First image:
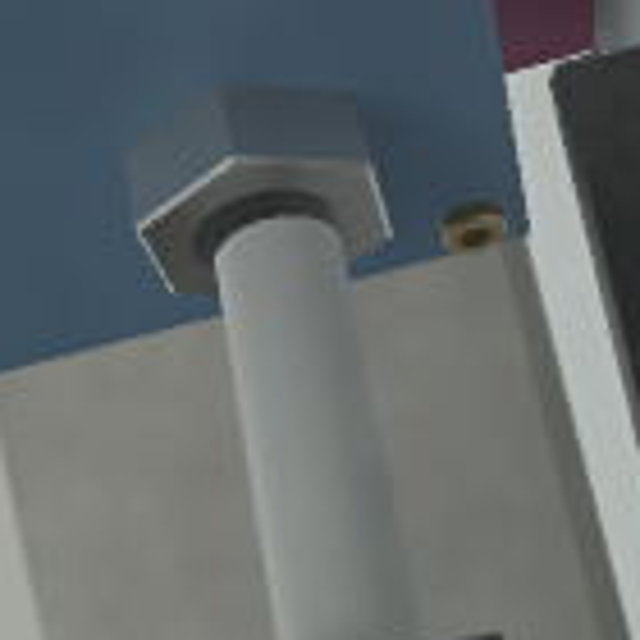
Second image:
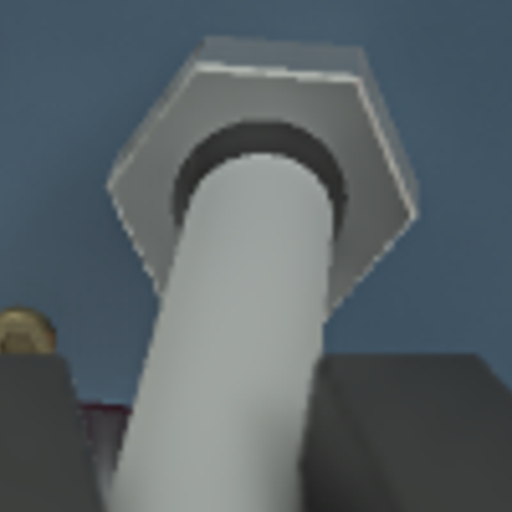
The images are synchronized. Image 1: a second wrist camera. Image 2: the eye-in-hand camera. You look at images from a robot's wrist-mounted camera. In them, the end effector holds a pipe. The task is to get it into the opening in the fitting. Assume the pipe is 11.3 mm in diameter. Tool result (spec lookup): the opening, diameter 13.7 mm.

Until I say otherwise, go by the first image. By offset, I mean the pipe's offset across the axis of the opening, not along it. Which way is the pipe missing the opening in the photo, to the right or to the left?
It's missing it to the right.

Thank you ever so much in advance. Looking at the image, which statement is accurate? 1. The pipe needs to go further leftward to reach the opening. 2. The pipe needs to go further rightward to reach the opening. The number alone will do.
1
